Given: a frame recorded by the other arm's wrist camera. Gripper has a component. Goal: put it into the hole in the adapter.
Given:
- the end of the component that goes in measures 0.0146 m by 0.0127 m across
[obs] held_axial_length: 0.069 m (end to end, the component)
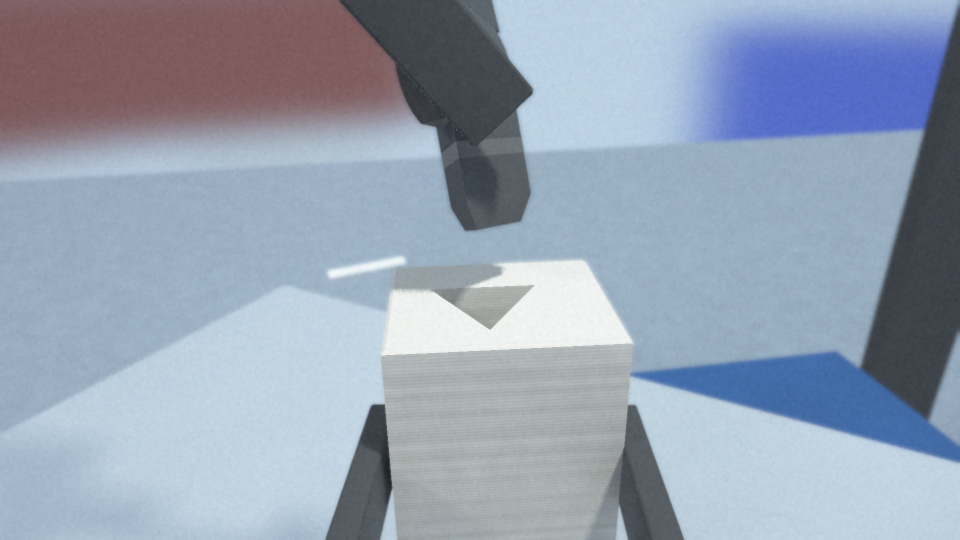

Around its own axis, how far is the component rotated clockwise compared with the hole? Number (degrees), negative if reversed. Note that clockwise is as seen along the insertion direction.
19

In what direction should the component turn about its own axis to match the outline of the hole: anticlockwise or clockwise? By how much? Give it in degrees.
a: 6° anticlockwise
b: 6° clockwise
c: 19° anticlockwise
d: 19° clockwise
c

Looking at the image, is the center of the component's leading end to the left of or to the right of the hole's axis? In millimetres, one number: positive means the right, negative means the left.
0.6

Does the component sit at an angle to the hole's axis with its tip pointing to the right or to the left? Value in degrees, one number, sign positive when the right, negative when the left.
9

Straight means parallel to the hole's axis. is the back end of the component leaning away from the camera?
yes

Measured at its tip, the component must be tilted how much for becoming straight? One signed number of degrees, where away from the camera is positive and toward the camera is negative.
+18°

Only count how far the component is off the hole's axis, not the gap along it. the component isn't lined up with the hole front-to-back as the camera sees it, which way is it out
back, away from the camera

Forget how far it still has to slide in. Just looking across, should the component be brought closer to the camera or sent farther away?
closer

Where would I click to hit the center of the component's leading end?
(487, 227)

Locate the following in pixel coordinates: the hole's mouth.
(485, 300)

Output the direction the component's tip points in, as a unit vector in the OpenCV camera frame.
[0.18, 0.98, 0.09]

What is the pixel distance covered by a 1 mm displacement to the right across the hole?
6.1

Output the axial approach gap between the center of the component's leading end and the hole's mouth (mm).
10.4 mm

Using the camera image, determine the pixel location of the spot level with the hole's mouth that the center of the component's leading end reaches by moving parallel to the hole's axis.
(488, 285)

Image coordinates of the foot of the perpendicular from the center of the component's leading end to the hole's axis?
(484, 240)
